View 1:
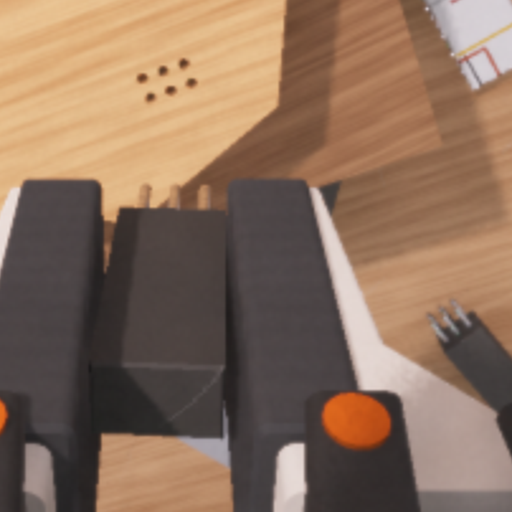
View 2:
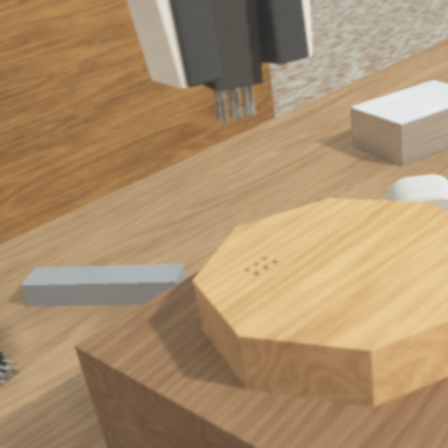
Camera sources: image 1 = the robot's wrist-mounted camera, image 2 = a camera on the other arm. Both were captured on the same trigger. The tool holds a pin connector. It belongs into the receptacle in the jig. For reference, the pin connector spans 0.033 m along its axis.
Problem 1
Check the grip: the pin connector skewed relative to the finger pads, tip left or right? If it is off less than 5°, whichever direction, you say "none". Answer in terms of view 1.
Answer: none
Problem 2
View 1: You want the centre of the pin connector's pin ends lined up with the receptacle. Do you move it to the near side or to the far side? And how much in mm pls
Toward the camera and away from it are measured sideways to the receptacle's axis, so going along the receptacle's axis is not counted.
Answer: 0.2 mm to the far side
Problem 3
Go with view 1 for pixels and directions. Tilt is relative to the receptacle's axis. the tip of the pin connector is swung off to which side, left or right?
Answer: right
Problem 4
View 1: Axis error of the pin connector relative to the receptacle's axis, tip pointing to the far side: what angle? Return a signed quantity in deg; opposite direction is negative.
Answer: -2.1
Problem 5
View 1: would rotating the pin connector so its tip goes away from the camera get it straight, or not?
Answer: yes
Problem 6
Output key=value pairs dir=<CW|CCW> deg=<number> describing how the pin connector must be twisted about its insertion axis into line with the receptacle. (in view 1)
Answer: dir=CCW deg=21.0
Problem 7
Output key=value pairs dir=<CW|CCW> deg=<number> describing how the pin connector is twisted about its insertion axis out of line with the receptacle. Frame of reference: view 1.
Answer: dir=CW deg=21.0
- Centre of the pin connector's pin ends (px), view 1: (175, 202)
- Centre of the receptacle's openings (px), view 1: (167, 81)
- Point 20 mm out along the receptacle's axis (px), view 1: (167, 134)
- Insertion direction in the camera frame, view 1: [0.00, -0.37, 0.93]
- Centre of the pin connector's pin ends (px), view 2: (236, 118)
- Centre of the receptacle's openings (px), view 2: (259, 265)
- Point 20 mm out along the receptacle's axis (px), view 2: (250, 195)
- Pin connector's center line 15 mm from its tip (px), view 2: (229, 51)
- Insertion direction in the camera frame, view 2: [0.12, 0.83, 0.55]
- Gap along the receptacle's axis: 39.6 mm
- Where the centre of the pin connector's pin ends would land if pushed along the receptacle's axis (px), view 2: (257, 266)
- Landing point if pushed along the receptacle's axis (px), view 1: (172, 80)
